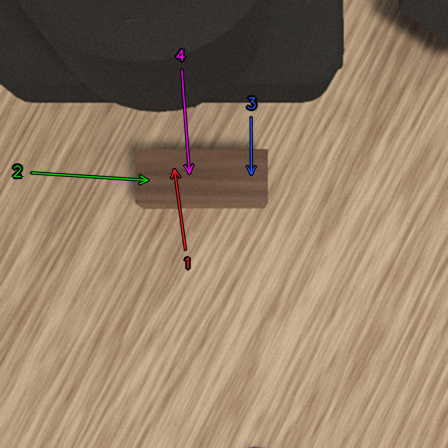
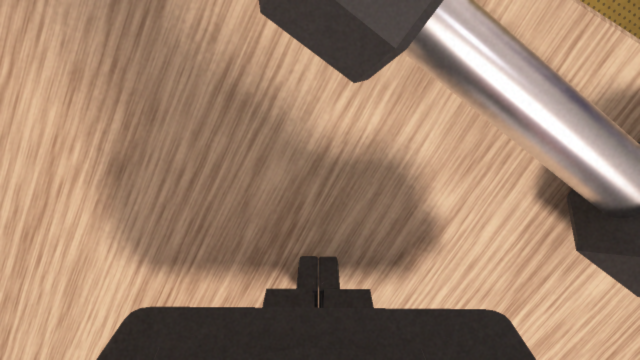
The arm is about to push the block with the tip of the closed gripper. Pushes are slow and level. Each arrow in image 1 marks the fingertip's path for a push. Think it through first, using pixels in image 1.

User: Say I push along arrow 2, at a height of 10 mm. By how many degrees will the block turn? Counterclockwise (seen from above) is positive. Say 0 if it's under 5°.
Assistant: Center of mass: (202, 180)
Path: (31, 172) to (147, 180)
Looking along the push, its line passes 2 mm right of the center of mass.
That leaves almost no lever to turn it.
Answer: 0
